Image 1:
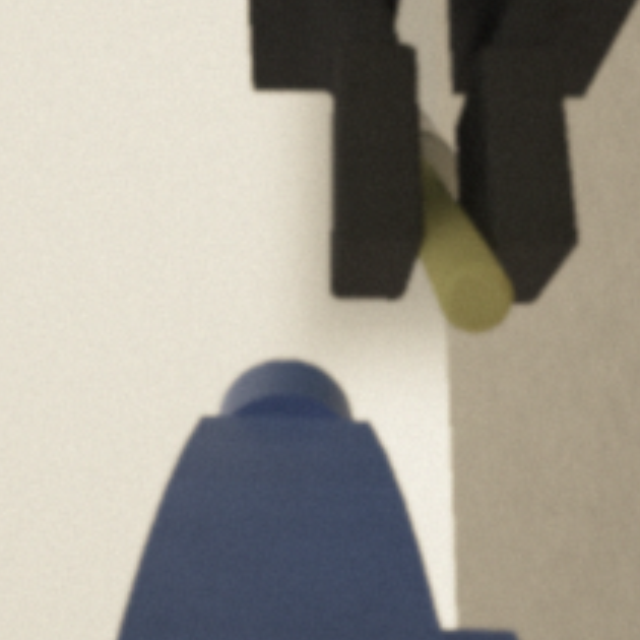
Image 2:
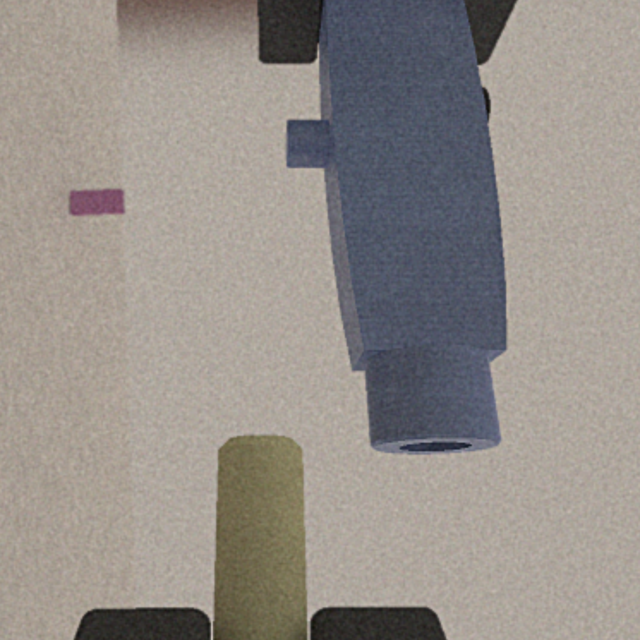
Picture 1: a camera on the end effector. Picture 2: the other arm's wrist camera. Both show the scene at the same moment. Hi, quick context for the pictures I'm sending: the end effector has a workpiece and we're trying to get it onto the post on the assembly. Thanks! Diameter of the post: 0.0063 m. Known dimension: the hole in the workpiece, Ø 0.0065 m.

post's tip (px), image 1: [477, 300]
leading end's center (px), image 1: [285, 422]
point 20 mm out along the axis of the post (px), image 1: [527, 395]
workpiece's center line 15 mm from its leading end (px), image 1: [283, 510]
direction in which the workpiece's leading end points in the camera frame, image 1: [0.02, -0.14, 0.99]
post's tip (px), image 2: [260, 439]
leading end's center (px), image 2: [434, 446]
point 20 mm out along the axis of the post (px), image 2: [260, 205]
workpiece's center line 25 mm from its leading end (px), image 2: [407, 207]
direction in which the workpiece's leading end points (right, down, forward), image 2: [0.00, 0.91, -0.42]
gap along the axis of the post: 0.8 mm
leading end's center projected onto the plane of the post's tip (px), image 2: [435, 456]
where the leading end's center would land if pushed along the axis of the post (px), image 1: [285, 418]
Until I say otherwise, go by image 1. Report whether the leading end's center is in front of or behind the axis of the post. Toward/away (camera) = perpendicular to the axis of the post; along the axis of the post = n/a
behind
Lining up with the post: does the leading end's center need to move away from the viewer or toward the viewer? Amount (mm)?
6.9 mm toward
